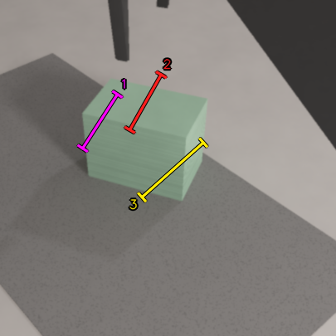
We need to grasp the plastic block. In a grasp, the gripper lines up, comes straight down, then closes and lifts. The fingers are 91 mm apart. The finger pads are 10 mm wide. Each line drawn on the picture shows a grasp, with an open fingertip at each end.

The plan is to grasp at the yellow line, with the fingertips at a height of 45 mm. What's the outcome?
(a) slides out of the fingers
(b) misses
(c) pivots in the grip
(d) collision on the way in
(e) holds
a
